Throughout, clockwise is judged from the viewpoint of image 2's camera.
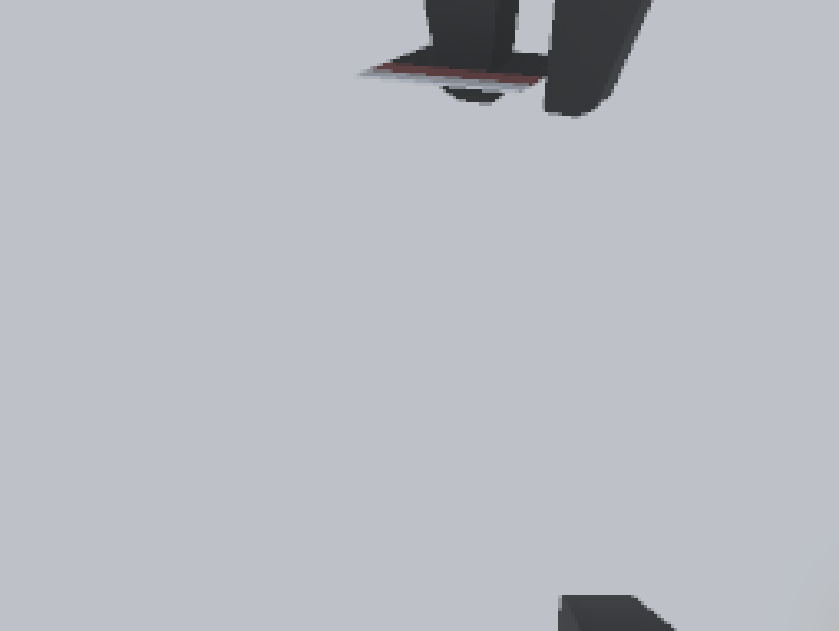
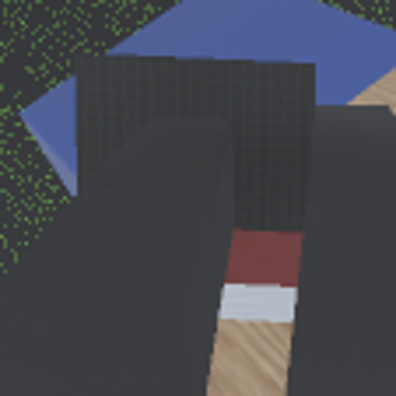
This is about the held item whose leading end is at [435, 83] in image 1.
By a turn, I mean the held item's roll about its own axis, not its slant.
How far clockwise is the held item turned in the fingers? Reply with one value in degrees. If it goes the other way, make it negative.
2.5

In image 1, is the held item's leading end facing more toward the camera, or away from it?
toward
